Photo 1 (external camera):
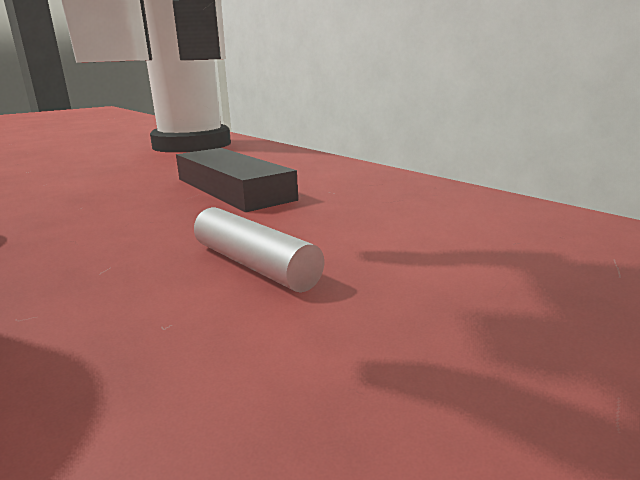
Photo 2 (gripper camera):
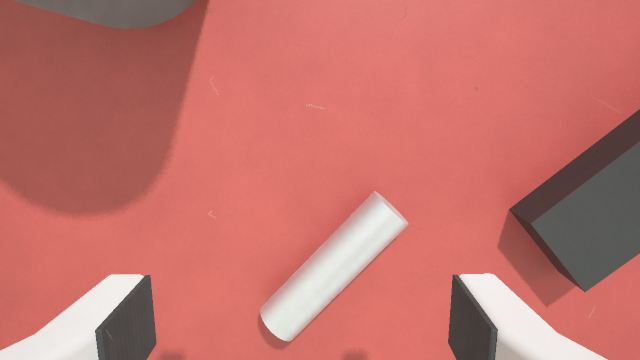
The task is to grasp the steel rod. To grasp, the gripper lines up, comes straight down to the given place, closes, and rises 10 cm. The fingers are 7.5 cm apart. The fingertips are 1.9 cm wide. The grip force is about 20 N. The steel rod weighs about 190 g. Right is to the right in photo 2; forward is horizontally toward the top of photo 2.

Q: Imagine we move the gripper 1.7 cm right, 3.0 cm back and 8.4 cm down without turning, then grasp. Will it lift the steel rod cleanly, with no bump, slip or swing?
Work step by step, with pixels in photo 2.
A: Open fingertips: (265, 276) and (429, 275)
Their height above the table: 0.7 cm
Way in: clear.
The fingers overlap it by 1.3 cm from their tips.
Width at the pads: 2.0 cm
Once gripped, the pads press on it head-on.
Weight: about 190 g
Center of mass: (332, 266), 0.8 cm horizontally from the middle of where it's gripped
The pads can hold that.
Answer: Yes.
